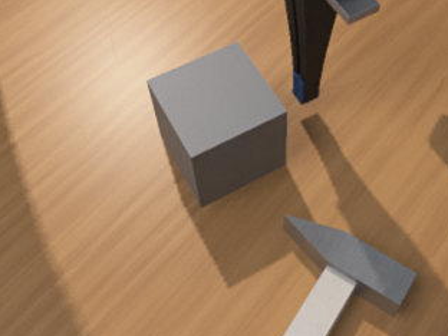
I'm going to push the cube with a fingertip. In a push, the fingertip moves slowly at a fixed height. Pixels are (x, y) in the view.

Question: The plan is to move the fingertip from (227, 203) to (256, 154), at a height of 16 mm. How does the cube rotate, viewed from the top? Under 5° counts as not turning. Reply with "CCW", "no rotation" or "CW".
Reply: CCW
